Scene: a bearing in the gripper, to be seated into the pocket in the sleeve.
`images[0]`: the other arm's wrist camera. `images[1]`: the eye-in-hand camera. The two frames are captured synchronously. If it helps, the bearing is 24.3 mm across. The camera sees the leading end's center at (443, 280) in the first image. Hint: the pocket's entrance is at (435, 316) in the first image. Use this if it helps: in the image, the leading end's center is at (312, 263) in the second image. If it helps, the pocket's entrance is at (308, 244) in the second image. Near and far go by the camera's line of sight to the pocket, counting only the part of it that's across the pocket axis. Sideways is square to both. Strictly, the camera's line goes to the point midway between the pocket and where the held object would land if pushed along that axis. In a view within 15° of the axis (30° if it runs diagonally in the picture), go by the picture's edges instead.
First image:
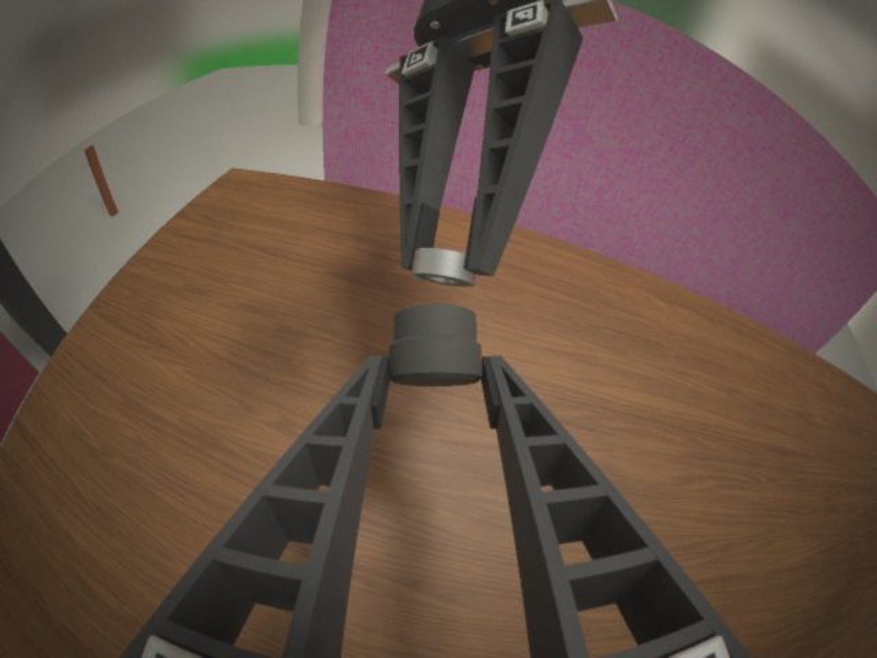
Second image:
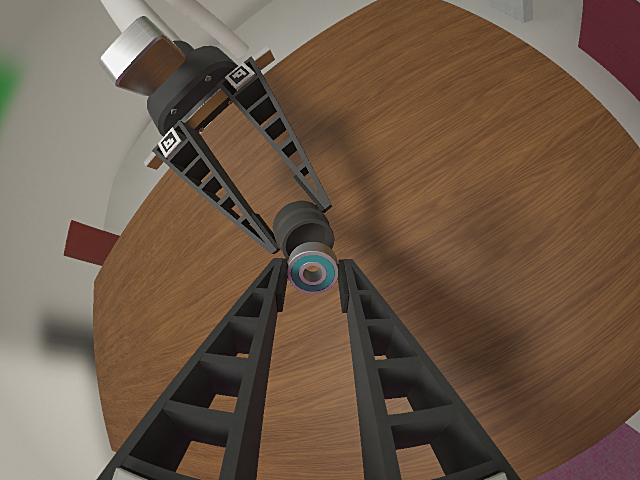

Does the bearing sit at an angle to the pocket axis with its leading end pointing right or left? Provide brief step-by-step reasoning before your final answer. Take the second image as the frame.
Leading end at (312, 263)
10 mm back along its center line: (312, 274)
If it were straight, that would be at (318, 275)
The difference has a component of 5.0 px left
At about 2.15 px/mm, that's 5.0 / 2.15 = 2.3 mm
Its back end leans asin(2.3 / 10) = 13° that way, so its leading end points right
Answer: Right
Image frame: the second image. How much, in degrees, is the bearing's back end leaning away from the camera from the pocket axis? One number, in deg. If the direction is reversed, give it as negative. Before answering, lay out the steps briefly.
Leading end at (312, 263)
10 mm back along its center line: (312, 274)
If it were straight, that would be at (318, 275)
The difference has a component of 3.0 px closer to the camera
At about 1.6 px/mm, that's 3.0 / 1.6 = 1.9 mm
Its back end leans asin(1.9 / 10) = 11° that way, so its leading end points farther from the camera
Answer: -11
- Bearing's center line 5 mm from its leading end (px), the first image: (445, 267)
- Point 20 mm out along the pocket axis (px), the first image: (435, 265)
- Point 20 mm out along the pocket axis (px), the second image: (319, 265)
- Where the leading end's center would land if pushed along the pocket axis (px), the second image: (305, 248)
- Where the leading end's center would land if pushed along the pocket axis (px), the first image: (443, 316)
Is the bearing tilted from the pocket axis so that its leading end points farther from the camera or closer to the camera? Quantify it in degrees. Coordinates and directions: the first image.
Farther, 14°
